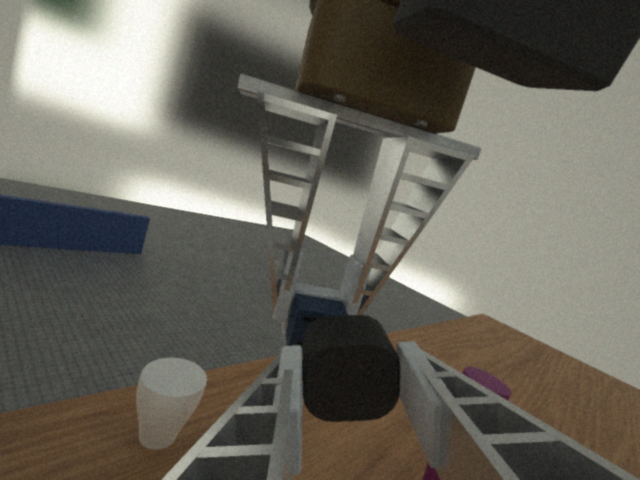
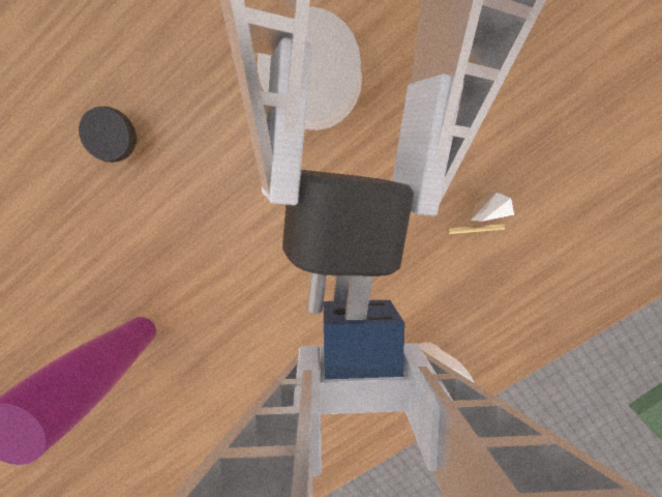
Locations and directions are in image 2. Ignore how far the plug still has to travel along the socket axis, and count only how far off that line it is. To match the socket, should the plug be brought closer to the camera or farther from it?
Farther

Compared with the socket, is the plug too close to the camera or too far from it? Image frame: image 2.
Too close

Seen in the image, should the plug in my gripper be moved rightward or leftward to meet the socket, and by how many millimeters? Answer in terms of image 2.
Rightward, 9 mm

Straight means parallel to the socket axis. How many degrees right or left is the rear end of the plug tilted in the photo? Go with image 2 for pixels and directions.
8° right.

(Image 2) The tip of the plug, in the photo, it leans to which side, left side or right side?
left

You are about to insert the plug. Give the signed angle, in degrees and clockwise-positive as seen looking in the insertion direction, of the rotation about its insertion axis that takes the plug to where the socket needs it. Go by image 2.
+15°

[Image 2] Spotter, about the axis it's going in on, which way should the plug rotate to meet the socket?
Clockwise

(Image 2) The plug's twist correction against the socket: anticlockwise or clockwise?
The twist correction is clockwise.

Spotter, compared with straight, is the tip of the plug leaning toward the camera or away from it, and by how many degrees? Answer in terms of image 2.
Away from the camera, 4°

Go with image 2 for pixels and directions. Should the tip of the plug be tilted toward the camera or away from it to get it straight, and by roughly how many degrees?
Toward the camera, 4°
